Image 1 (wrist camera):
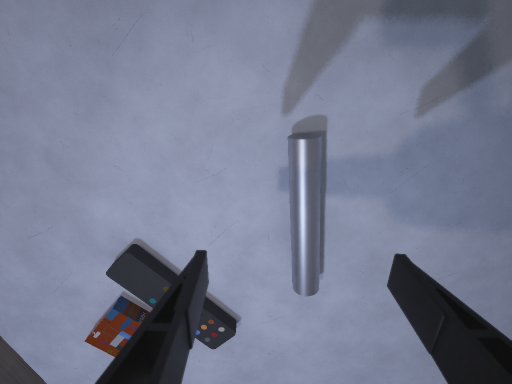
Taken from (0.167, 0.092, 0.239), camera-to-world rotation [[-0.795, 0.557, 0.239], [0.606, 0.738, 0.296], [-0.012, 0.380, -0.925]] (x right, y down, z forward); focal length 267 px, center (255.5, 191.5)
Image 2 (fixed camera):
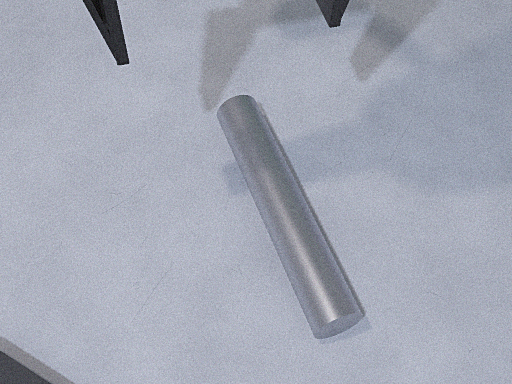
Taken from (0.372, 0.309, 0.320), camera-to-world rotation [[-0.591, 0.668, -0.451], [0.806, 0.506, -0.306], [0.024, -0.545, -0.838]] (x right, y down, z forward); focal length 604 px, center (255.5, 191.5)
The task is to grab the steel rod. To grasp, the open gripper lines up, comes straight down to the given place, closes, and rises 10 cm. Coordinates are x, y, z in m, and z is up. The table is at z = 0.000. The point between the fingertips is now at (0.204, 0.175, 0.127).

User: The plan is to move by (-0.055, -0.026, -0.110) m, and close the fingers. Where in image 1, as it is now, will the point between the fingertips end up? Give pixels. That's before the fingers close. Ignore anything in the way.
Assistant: (318, 127)

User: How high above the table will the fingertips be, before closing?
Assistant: 0.017 m

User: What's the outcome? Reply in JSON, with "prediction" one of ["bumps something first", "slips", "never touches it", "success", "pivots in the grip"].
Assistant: {"prediction": "slips"}

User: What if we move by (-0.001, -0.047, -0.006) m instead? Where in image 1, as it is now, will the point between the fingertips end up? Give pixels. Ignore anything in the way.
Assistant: (243, 194)

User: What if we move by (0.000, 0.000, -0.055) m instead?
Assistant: (287, 218)
